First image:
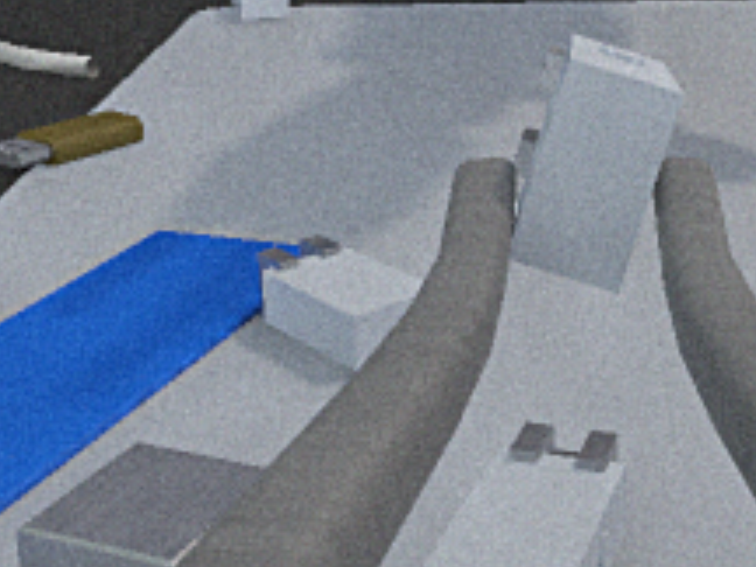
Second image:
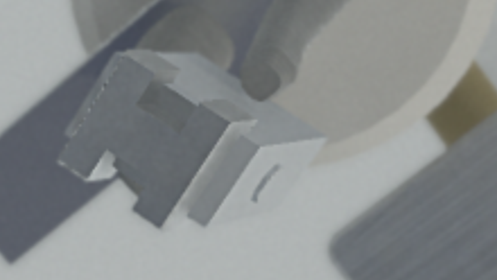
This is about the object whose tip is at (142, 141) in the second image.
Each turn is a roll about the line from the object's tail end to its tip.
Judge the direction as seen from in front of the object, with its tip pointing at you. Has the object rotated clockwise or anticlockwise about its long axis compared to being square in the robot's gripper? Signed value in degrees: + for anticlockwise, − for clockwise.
18
